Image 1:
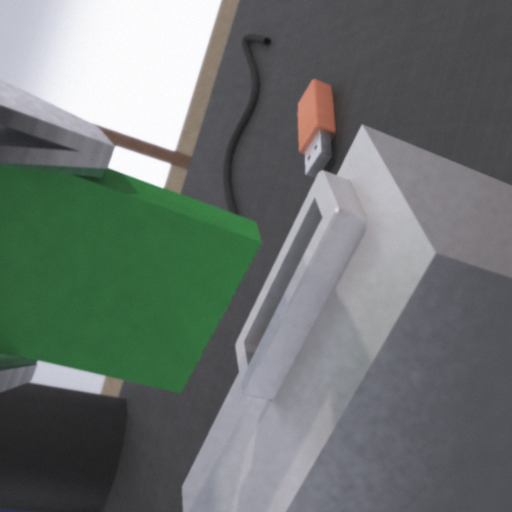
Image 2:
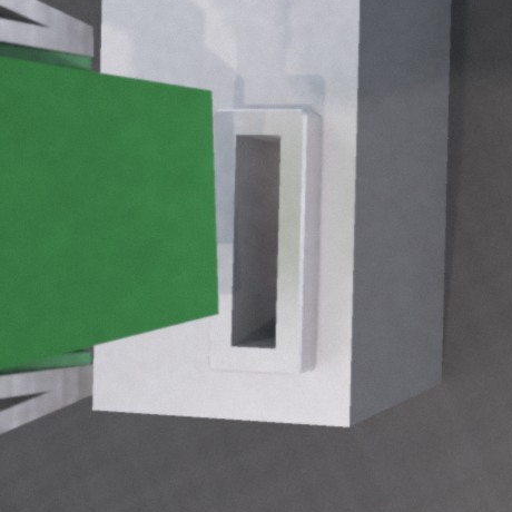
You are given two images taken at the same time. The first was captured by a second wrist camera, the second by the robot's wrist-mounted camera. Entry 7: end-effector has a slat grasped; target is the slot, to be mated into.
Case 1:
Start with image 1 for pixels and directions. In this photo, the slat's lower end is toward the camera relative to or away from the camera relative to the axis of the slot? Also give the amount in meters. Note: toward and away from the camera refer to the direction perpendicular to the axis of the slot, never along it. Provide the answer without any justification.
0.0010 m toward
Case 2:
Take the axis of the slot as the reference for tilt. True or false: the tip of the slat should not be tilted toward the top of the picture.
False
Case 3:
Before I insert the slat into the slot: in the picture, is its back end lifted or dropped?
Lifted
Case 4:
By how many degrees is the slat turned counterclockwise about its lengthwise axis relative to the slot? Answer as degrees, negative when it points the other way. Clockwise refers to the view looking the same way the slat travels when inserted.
1
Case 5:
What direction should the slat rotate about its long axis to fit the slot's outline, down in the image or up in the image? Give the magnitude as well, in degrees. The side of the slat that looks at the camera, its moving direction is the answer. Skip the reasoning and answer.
1 deg down
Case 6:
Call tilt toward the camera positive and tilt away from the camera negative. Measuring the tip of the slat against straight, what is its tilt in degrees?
-2°
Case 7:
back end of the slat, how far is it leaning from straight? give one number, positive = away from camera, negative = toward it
-2°
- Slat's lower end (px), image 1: (218, 309)
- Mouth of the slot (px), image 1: (280, 283)
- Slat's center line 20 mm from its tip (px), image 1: (88, 270)
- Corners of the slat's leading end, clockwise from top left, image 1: (257, 222), (262, 242), (181, 393), (179, 368)
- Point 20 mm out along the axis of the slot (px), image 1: (159, 250)
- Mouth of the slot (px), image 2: (255, 241)
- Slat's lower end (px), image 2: (194, 203)
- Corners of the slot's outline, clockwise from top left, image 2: (235, 134), (280, 134), (275, 348), (230, 346)
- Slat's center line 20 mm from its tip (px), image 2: (97, 207)
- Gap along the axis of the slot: 0.0090 m
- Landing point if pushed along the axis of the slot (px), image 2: (229, 205)
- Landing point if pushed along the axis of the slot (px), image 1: (271, 322)
